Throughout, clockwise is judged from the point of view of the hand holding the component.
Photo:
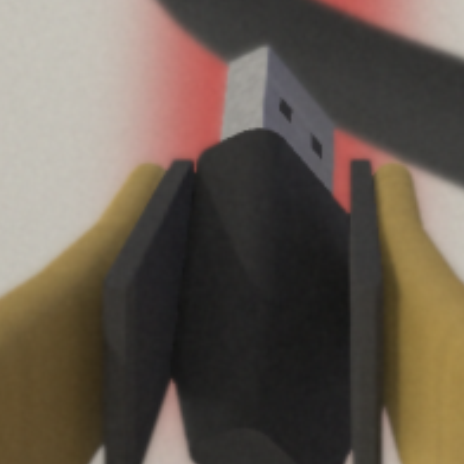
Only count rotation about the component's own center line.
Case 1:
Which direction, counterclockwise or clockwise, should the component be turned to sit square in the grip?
clockwise
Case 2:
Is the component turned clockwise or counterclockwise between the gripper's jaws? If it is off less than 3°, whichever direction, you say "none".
counterclockwise
